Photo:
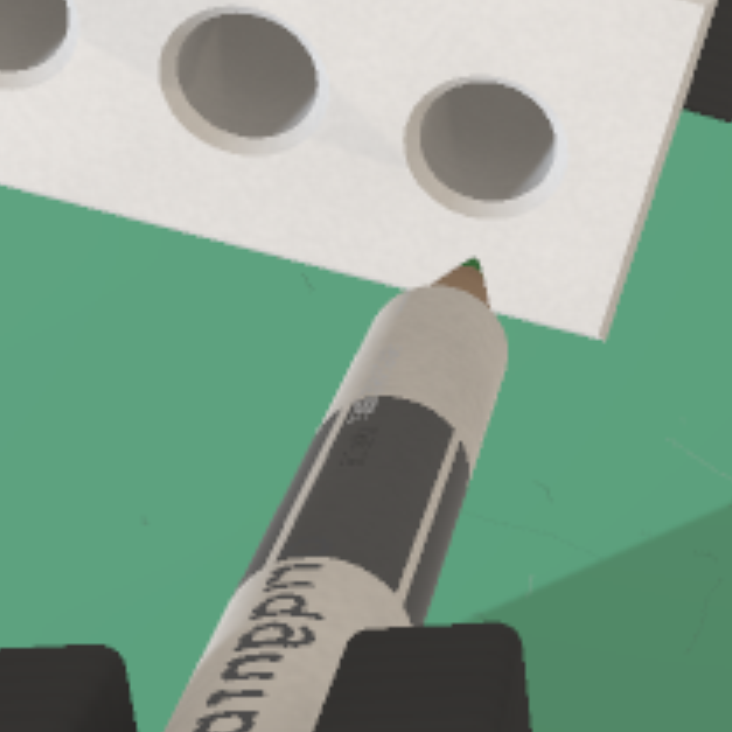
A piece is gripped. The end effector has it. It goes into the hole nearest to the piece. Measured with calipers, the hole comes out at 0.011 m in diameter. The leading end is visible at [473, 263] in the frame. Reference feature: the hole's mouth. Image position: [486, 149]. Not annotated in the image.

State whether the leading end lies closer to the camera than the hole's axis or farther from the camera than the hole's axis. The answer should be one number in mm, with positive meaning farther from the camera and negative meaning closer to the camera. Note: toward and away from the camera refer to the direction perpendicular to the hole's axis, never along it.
4
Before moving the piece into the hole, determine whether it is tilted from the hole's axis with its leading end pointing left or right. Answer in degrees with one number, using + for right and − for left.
3
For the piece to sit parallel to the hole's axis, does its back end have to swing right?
yes
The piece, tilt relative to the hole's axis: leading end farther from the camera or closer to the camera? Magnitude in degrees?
farther, 11 degrees
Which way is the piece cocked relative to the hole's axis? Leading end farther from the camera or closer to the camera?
farther
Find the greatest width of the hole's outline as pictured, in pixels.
138 px
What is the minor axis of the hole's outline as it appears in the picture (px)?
118 px
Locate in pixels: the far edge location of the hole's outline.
[471, 205]
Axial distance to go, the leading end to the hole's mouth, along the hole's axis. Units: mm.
11 mm
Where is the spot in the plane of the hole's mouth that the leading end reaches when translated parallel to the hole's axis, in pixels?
[491, 194]
